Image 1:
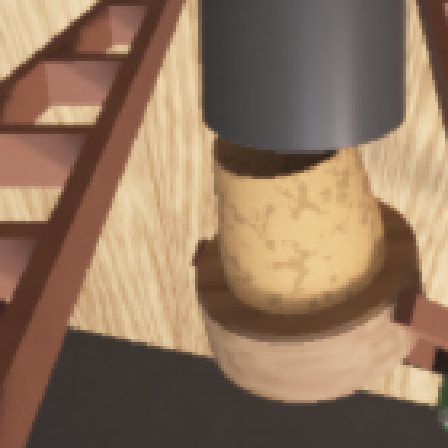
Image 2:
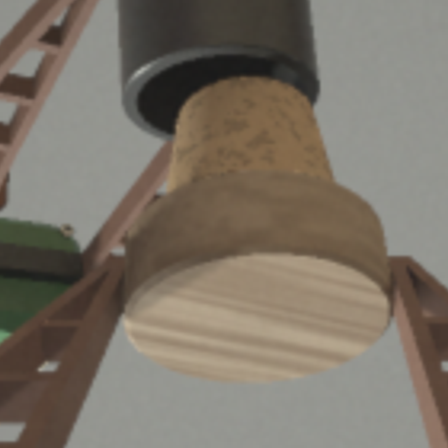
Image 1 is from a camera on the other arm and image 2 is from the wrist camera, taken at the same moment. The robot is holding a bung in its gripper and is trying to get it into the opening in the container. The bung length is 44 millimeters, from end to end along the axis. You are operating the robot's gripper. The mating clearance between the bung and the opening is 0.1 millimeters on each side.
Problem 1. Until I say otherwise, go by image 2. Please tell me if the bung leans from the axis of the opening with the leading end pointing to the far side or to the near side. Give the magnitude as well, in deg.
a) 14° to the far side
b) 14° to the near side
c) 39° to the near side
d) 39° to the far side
a
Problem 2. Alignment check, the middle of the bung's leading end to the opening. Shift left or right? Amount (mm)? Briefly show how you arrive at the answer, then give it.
Leading end at [246, 126], opening at [221, 101]
Gap along the axis ≈ 5.2 mm
Pushed straight in, it lands at [244, 103]
Its miss has a component of 22.6 px right
Scale that way ≈ 5.13 px/mm
Offset = 22.6 / 5.13 = 4.4 mm
=> 4.4 mm left
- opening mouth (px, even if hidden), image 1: [304, 112]
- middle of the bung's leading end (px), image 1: [281, 136]
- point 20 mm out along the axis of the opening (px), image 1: [305, 211]
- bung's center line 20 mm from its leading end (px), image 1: [298, 221]
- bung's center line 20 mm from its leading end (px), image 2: [251, 210]
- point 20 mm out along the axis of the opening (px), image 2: [229, 195]
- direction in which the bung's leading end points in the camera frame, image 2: [-0.05, -0.85, 0.52]
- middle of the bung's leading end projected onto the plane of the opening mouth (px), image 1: [280, 110]
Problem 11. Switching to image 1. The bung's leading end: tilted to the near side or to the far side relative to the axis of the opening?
near side
